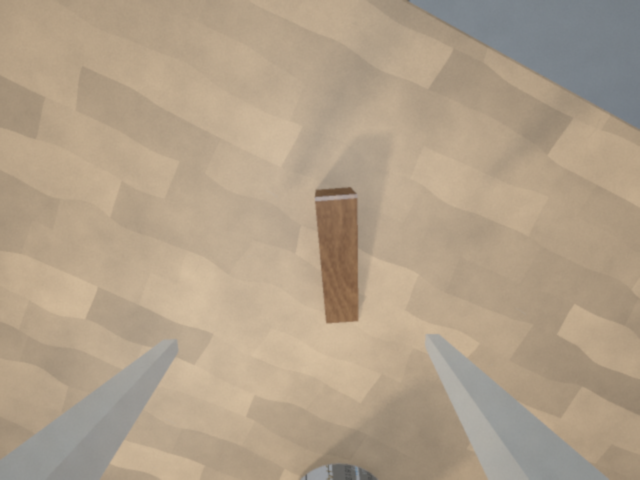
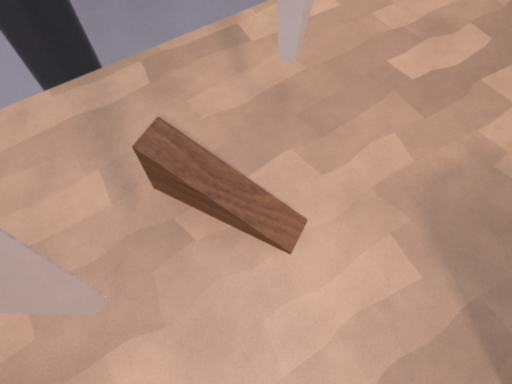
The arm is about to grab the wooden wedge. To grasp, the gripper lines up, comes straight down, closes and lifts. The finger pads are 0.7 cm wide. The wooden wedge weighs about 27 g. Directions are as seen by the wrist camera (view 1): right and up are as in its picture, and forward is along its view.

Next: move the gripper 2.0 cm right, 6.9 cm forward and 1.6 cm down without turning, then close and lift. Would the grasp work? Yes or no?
No

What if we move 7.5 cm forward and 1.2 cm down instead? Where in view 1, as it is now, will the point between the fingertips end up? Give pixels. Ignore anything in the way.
(307, 327)
